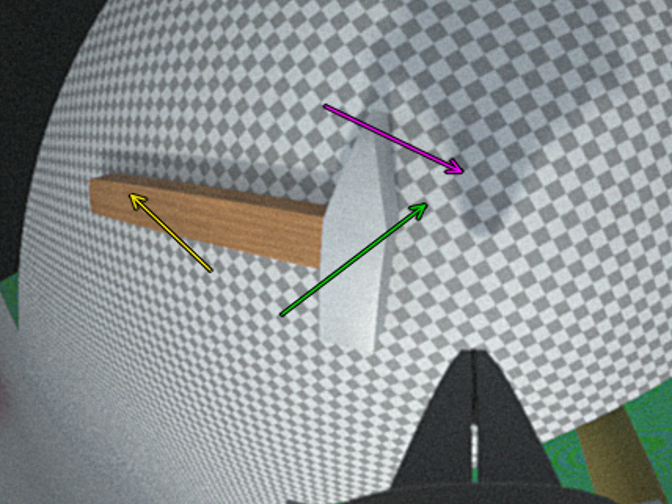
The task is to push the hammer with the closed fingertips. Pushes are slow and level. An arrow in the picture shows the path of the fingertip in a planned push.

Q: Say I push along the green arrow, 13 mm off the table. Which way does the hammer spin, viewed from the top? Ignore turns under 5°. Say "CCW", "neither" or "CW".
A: CCW

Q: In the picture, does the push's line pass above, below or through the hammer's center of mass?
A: Below it

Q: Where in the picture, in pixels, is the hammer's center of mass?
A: (334, 247)

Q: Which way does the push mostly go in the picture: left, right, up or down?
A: right

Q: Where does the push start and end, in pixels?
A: From (281, 314) to (424, 205)
